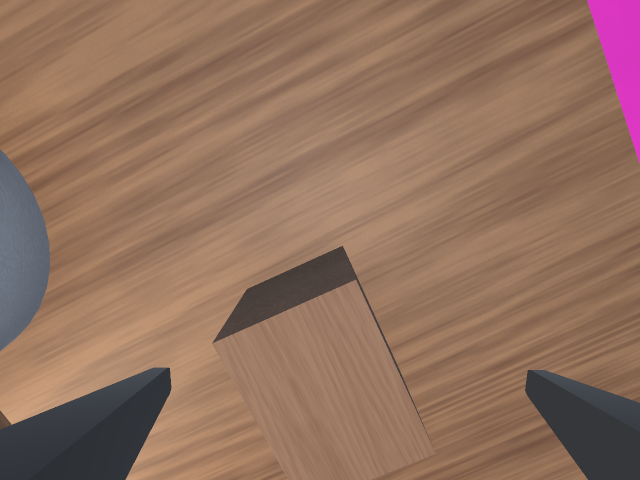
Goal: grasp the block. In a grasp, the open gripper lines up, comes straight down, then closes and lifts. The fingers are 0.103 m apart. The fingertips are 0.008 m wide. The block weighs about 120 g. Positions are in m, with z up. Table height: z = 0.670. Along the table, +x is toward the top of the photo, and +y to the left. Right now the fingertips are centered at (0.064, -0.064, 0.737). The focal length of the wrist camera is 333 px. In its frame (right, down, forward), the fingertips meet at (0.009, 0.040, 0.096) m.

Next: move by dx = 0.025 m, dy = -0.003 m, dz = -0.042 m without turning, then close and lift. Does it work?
No.
